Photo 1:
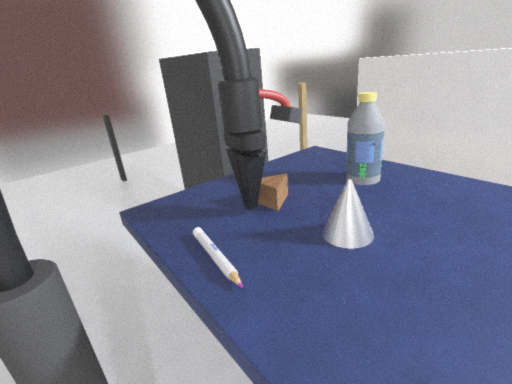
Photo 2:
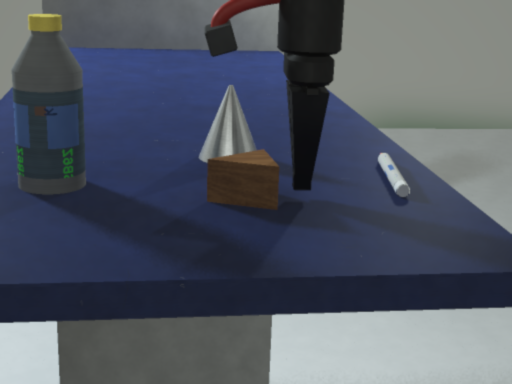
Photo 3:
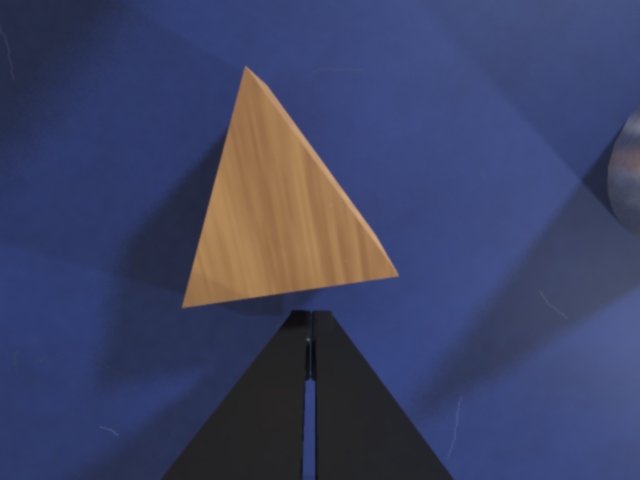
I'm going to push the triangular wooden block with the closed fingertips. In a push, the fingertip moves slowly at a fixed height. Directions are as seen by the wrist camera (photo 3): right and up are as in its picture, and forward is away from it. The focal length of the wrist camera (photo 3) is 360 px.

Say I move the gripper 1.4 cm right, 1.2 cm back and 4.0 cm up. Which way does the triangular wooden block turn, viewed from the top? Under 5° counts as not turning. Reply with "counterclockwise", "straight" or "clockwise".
counterclockwise

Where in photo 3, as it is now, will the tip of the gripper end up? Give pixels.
[349, 229]

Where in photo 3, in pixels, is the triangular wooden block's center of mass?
[282, 209]

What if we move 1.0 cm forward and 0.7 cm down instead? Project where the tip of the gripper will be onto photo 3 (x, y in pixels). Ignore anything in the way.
[311, 340]

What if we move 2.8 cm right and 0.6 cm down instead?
[380, 344]

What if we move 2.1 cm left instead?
[257, 329]

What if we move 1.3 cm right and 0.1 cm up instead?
[343, 327]
